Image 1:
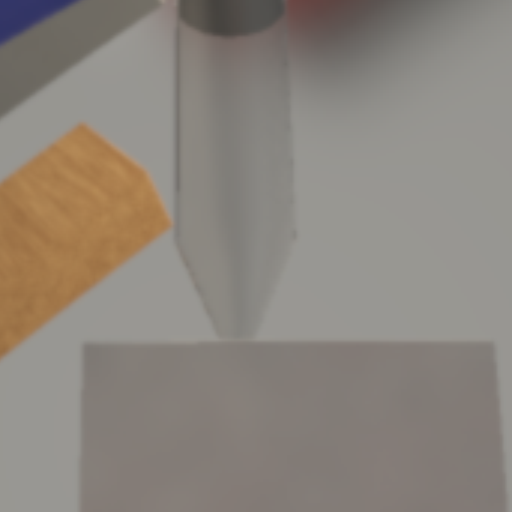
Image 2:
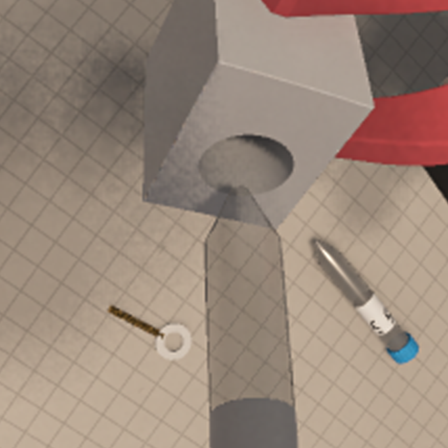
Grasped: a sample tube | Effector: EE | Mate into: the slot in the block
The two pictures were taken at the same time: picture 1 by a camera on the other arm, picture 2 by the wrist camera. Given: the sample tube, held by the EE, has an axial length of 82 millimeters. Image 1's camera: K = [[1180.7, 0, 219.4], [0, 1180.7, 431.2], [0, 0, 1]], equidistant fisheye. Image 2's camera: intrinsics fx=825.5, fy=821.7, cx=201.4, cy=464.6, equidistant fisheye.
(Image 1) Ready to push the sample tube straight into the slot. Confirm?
No. Shift the sample tube 1.4 mm right. Then guide it straight in.
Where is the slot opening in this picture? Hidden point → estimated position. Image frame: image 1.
(252, 386)
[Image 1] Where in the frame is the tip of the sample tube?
(237, 343)
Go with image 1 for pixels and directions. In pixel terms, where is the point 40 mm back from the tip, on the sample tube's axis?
(230, 8)
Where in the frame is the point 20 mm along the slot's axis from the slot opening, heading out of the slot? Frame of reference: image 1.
(248, 198)
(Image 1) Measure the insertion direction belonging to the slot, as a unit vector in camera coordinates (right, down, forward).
[0.01, 0.96, -0.28]
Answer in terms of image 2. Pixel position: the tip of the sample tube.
(239, 191)
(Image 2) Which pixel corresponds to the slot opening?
(246, 166)
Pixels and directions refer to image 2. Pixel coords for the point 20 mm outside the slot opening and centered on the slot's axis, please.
(253, 264)
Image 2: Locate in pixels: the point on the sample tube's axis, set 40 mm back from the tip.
(252, 413)
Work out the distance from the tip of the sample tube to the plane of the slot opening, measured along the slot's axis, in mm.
4.7 mm
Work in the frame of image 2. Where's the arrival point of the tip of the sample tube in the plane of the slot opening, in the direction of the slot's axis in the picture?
(238, 170)
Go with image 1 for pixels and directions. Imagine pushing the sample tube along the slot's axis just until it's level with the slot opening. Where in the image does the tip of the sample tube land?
(238, 389)
